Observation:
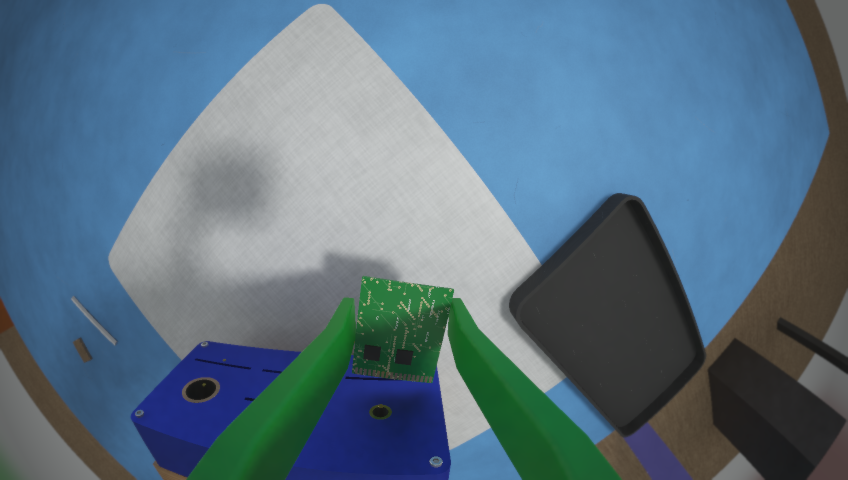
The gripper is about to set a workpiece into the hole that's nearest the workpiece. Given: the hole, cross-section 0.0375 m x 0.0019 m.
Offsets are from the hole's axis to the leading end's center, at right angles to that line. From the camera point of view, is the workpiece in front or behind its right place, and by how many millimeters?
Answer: In front, 7.1 mm
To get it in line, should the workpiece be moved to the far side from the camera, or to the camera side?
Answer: To the far side from the camera, 7.1 mm.
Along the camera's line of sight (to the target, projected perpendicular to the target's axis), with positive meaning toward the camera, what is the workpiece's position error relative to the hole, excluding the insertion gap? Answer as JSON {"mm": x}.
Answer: {"mm": 7.1}
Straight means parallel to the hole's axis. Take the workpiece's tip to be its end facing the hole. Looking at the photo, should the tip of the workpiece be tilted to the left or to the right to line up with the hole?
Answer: To the right.
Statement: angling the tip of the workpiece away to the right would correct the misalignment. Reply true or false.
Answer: true
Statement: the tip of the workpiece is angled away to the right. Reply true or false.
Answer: false
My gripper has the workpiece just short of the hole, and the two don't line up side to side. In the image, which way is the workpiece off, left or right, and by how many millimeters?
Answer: Right, 4.1 mm
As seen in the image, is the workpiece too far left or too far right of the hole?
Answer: Too far right
